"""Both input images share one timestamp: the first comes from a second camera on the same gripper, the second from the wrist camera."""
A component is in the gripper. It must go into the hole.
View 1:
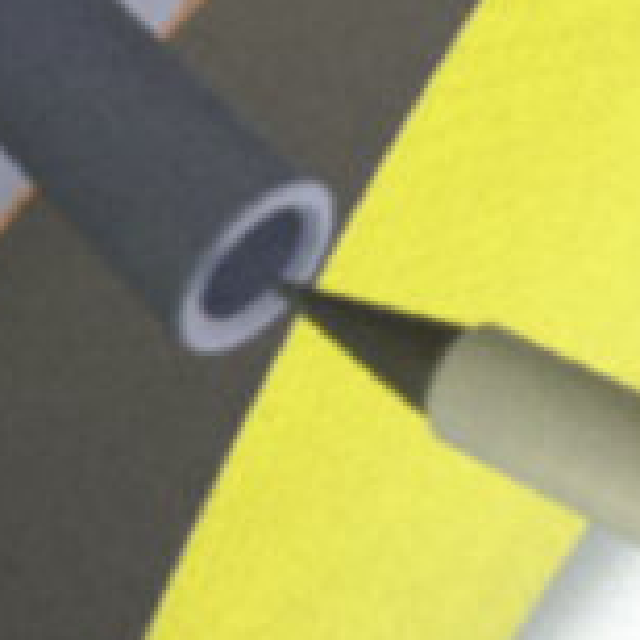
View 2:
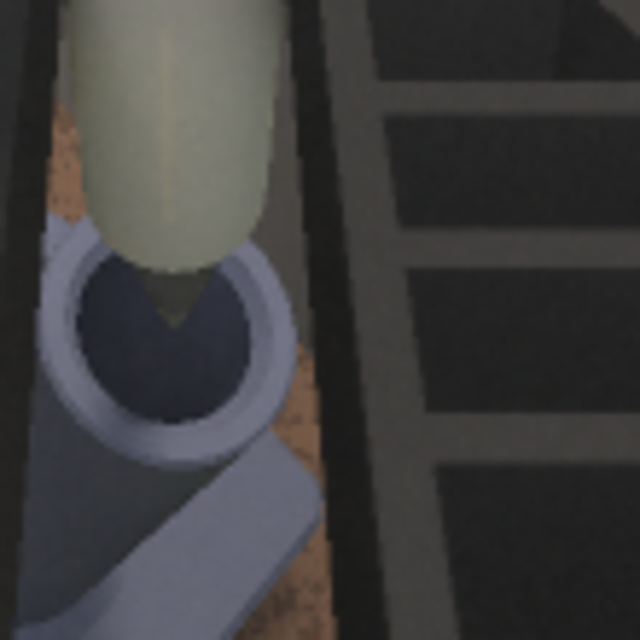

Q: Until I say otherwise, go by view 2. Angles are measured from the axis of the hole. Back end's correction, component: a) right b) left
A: a
